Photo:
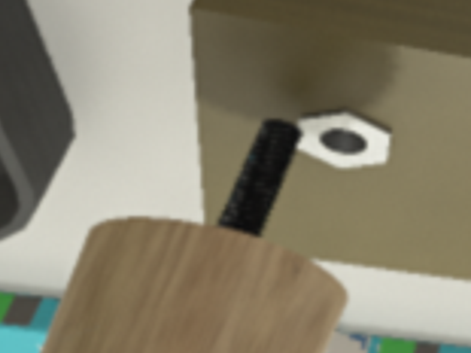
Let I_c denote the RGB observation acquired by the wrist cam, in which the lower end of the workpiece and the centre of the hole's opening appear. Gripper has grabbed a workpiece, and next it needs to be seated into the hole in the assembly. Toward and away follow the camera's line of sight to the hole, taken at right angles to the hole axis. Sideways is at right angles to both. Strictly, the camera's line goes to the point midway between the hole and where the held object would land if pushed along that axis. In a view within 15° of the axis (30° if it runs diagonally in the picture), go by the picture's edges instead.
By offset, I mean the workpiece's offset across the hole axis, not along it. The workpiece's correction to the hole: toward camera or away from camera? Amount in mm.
Away from camera, 3.1 mm.
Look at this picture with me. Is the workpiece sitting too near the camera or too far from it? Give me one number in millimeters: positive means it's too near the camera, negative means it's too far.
+3.1 mm
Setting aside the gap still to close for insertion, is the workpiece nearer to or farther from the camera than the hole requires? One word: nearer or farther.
nearer
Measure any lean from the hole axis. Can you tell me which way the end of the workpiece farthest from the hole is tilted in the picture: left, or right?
Left
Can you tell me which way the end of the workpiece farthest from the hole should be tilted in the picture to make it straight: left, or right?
Right
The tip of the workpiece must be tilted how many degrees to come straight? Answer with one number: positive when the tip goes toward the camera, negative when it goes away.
-8°
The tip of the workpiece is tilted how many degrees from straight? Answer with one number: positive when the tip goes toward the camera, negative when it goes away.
+8°
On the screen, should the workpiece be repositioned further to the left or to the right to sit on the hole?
It should be repositioned further to the right.
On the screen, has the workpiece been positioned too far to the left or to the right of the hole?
It has been positioned too far to the left.
